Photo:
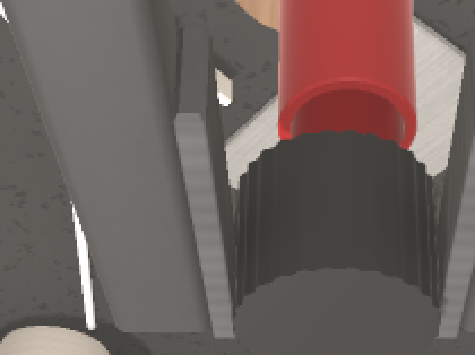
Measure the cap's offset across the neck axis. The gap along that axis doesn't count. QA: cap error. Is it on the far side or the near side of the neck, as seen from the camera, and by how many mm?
Near side, 2 mm

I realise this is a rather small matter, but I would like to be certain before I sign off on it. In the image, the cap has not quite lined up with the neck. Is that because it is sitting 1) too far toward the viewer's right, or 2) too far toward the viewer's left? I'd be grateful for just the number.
2
